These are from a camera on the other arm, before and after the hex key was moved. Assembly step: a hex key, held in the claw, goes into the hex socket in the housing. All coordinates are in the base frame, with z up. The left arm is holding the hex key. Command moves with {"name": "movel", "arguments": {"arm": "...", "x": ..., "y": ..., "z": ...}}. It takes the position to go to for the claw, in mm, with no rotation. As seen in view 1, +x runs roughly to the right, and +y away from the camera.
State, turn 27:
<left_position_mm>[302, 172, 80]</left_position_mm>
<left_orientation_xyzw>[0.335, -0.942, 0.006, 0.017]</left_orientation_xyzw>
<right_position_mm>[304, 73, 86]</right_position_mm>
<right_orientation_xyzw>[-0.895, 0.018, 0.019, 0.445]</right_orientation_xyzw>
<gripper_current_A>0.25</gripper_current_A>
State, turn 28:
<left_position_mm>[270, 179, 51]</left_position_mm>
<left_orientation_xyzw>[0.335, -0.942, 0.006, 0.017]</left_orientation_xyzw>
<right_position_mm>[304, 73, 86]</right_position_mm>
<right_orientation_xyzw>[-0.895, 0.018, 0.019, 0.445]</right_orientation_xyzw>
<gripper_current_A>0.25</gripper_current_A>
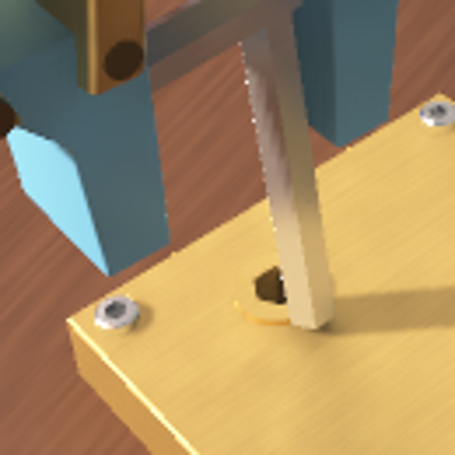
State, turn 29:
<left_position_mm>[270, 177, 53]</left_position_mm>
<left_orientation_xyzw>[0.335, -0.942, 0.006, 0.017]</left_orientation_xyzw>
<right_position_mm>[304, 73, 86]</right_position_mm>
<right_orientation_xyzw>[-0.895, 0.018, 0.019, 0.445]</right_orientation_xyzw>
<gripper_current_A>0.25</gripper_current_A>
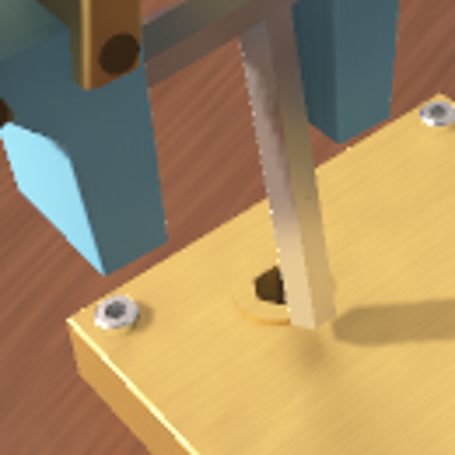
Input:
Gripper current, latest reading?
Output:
0.25 A
